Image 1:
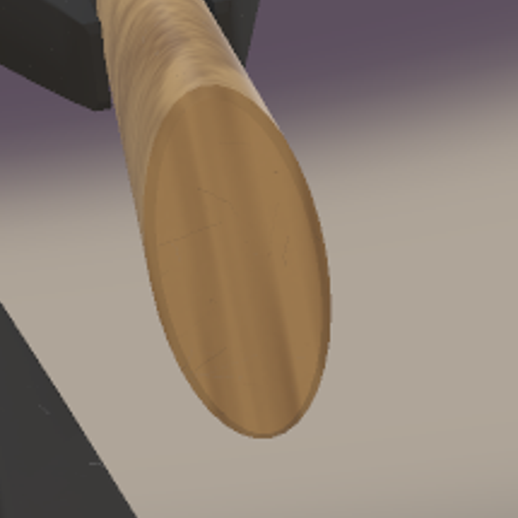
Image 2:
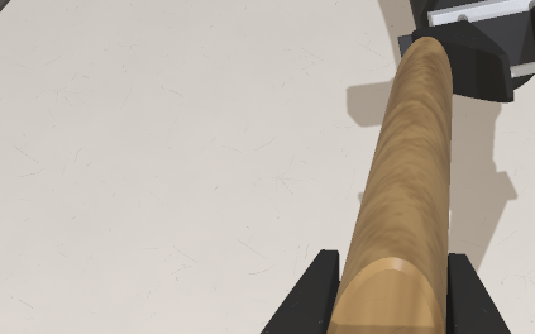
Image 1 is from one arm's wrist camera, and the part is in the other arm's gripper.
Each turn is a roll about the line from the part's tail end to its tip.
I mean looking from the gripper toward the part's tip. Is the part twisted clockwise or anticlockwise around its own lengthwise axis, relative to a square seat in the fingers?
clockwise
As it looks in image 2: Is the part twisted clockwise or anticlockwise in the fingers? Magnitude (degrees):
5° clockwise
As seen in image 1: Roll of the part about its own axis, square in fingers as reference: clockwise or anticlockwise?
anticlockwise
